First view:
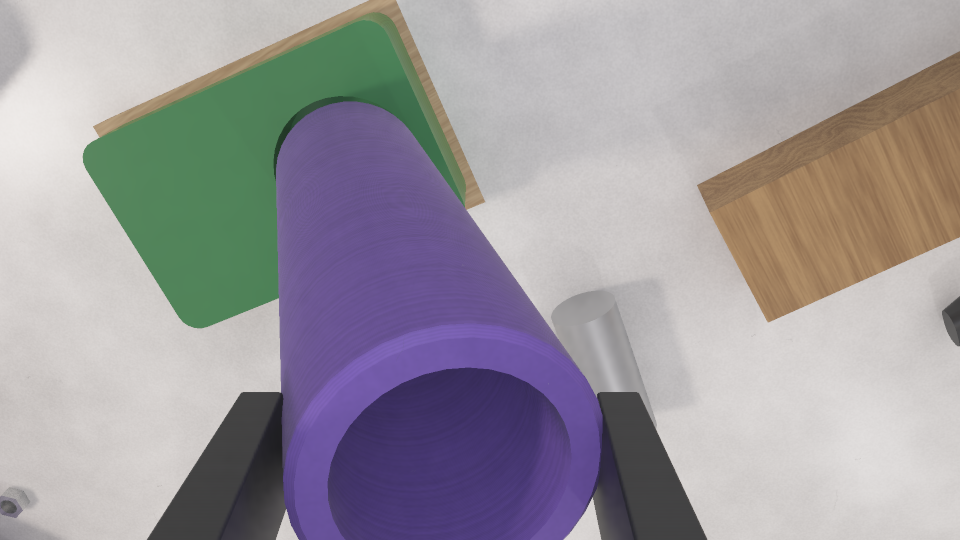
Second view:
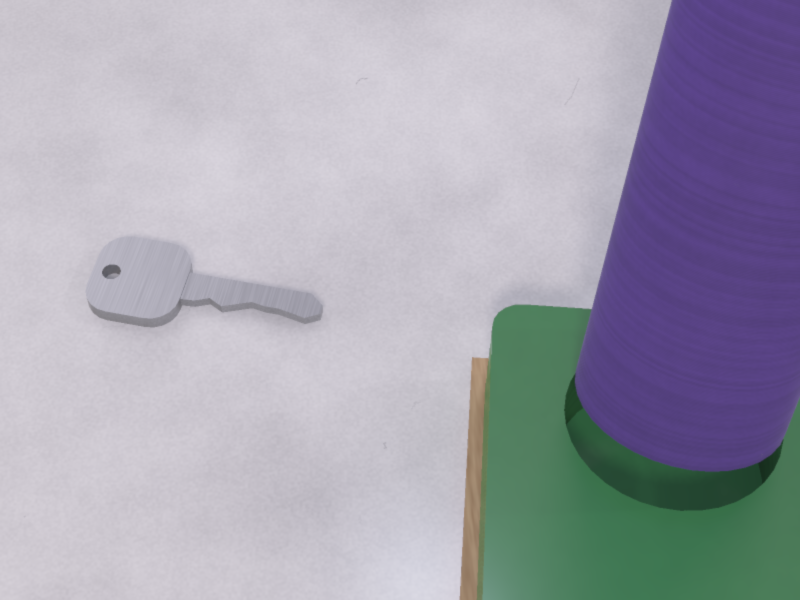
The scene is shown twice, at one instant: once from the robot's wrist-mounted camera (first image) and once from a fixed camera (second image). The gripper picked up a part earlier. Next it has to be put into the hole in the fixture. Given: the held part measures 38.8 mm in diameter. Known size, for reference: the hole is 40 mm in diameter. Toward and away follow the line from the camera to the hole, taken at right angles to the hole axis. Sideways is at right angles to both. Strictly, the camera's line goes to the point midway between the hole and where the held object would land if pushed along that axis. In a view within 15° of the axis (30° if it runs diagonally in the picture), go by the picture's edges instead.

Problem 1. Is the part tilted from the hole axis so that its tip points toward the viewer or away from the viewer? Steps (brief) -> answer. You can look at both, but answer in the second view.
Tip at [680, 396]
50 mm back along its center line: [756, 161]
If it were straight, that would be at [737, 200]
The difference has a component of 49.2 px away from the viewer
At about 4.3 px/mm, that's 49.2 / 4.3 = 11.4 mm
Its tail end leans asin(11.4 / 50) = 13° that way, so its tip points toward the viewer
Answer: toward
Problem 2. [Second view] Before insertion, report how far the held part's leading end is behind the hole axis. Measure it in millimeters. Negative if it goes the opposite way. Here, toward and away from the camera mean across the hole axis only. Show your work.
The second view: tip at [680, 396], hole at [673, 417]
The first view: tip at [351, 175], hole at [347, 170]
Let g be the gap along the axis, d the offset away from the second view's camera, and s the offset to the right in the second view
s ≈ 0.2 mm
In the second view it looks 4.2 mm out along the axis: 0.62 g + 0.79 d = 4.2
In the first view it looks 0.6 mm out along the axis: 0.31 g - 0.58 d + 0.75 s = 0.6
Solving: g = 4.6 mm, d = 1.7 mm
Answer: 1.7
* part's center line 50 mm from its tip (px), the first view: [372, 238]
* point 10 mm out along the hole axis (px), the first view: [342, 181]
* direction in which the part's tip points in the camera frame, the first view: [-0.23, -0.37, 0.90]
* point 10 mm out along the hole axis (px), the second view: [682, 384]
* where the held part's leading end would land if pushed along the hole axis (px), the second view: [676, 411]
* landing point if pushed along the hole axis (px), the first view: [354, 170]
